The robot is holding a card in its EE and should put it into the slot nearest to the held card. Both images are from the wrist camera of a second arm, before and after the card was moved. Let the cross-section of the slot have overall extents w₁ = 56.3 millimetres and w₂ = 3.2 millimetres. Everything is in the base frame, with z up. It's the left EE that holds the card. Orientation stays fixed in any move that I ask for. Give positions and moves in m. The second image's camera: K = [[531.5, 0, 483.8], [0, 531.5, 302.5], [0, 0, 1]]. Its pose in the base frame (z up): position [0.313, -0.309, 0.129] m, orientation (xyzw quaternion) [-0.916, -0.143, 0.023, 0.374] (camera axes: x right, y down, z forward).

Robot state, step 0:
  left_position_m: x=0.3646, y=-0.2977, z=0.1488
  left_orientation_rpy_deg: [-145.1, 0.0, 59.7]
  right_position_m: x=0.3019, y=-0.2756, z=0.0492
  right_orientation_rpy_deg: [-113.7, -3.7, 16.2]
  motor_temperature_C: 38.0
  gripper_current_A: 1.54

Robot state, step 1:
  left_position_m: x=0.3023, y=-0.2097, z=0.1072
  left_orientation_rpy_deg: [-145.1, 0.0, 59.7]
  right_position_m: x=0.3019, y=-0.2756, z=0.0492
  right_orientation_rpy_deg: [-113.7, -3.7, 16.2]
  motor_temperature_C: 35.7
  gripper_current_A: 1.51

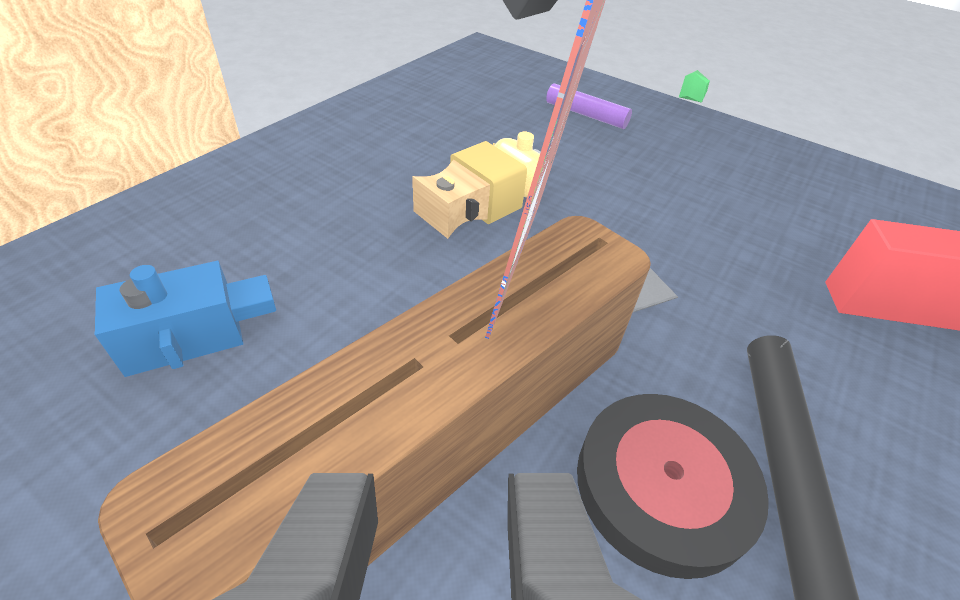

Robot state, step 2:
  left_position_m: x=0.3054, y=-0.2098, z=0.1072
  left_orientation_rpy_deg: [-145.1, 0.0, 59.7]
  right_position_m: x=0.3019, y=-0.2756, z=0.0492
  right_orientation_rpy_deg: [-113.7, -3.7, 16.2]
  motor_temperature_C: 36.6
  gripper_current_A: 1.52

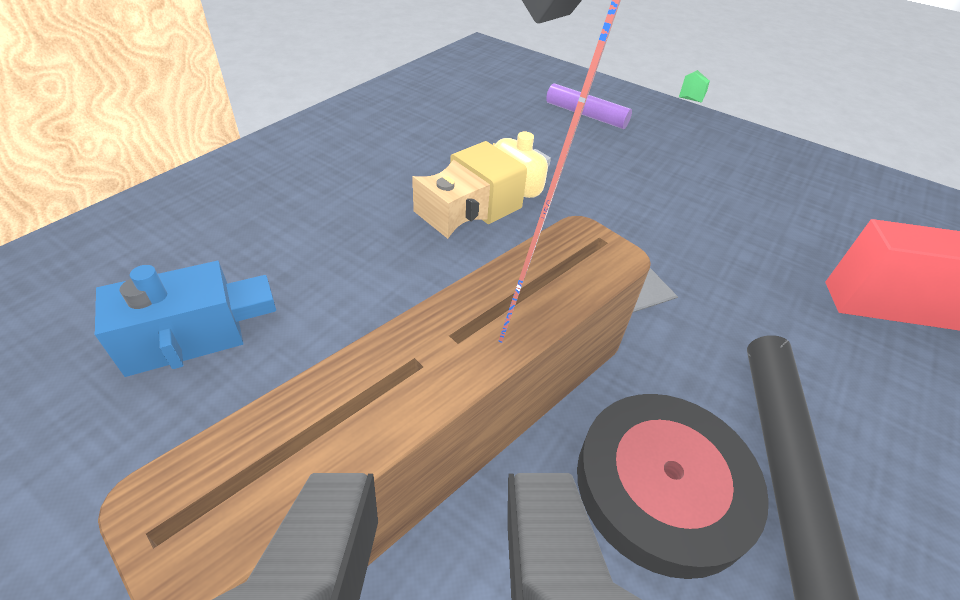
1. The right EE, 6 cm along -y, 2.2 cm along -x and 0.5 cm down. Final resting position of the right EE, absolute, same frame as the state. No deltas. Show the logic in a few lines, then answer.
Now at x=0.3019, y=-0.2756, z=0.0492
Move by x=-0.0220, y=-0.0600, z=-0.0050
x: 0.3019 - 0.0220 = 0.2799
y: -0.2756 - 0.0600 = -0.3356
z: 0.0492 - 0.0050 = 0.0442
Final answer: x=0.2799, y=-0.3356, z=0.0442
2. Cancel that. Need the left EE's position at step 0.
x=0.3646, y=-0.2977, z=0.1488
